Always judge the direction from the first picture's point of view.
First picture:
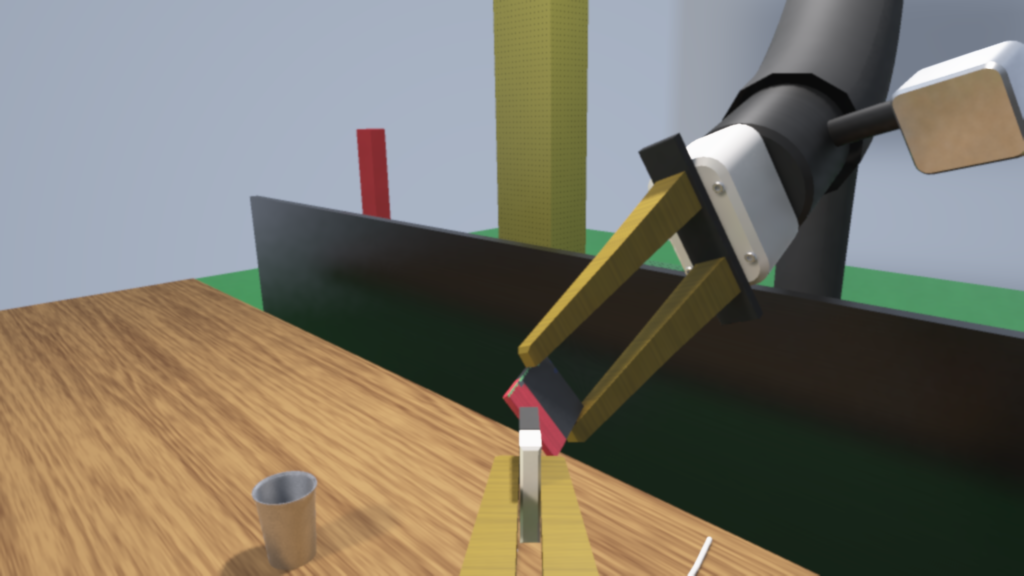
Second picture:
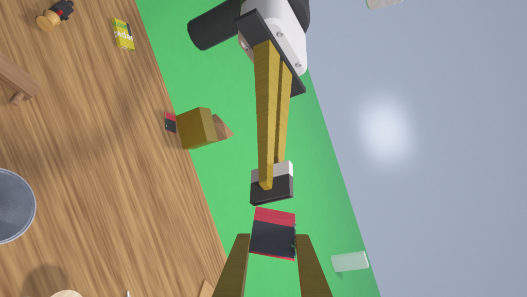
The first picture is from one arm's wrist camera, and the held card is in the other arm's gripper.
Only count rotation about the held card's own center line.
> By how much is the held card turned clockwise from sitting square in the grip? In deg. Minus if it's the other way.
-10
